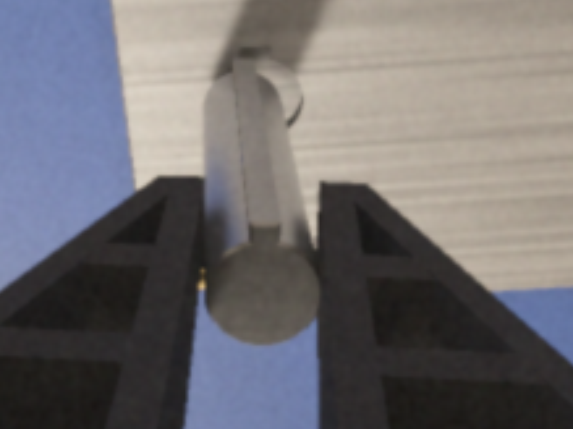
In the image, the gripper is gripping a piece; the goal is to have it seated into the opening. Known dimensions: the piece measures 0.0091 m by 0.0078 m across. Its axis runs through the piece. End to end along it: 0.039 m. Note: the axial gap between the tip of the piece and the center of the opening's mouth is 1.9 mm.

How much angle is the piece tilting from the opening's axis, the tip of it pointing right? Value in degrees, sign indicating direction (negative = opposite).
-1.8
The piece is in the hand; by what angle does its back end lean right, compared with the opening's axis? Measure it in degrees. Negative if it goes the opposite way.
1.8
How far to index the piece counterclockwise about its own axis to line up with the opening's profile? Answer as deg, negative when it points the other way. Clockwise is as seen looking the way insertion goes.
5.4
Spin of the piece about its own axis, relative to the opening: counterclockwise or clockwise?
clockwise
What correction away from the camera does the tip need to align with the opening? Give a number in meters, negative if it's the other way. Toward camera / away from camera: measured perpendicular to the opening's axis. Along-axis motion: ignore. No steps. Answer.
0.000
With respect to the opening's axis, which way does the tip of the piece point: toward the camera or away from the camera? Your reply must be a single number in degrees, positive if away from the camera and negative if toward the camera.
7.5
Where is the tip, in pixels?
[242, 108]
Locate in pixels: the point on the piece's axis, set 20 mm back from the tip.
[251, 185]
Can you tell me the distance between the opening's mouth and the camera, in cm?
11.3 cm
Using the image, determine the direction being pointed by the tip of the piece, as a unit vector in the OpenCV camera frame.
[0.00, -0.29, 0.96]
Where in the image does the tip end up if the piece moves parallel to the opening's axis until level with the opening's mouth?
[242, 100]
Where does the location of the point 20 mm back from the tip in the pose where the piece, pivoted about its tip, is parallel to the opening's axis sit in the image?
[244, 214]
